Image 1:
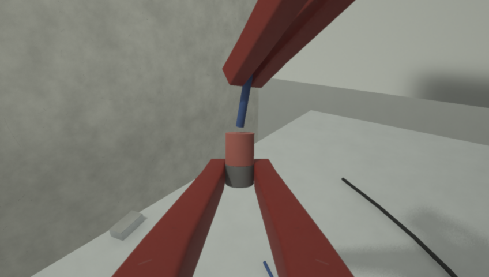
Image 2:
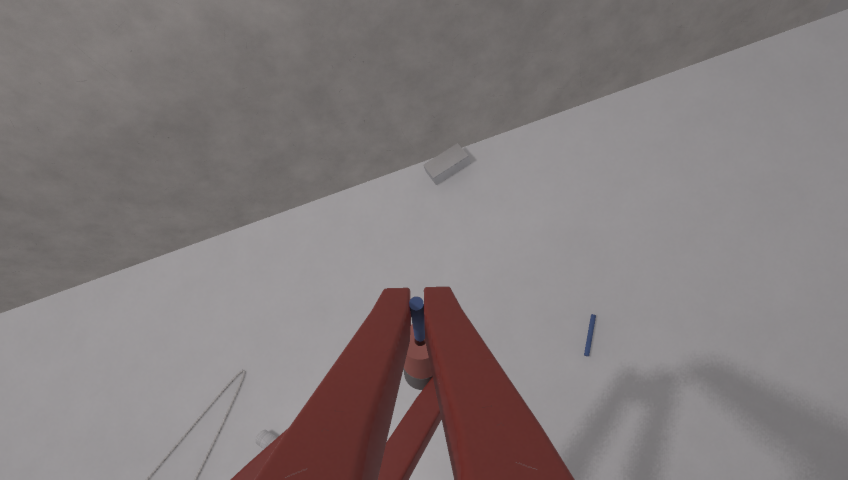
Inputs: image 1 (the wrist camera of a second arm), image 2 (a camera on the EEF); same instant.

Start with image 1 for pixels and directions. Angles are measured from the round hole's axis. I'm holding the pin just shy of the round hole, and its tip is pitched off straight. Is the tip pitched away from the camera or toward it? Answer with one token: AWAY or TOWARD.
AWAY
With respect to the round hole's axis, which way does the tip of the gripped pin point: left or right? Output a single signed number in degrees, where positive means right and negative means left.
-9
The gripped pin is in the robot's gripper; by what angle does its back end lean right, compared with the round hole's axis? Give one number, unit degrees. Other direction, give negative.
9
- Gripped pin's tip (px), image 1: [239, 126]
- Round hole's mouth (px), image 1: [239, 133]
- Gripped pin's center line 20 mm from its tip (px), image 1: [246, 87]
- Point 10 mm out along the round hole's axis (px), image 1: [240, 113]
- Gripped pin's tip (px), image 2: [420, 335]
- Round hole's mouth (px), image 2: [420, 340]
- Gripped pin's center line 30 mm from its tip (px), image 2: [417, 309]
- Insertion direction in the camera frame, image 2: [0.02, 0.66, 0.75]
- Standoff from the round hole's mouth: 3.4 mm
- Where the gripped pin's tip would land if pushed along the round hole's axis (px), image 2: [420, 340]
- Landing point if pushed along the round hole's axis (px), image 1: [239, 132]
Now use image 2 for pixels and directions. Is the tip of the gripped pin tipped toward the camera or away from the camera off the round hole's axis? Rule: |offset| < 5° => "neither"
Away
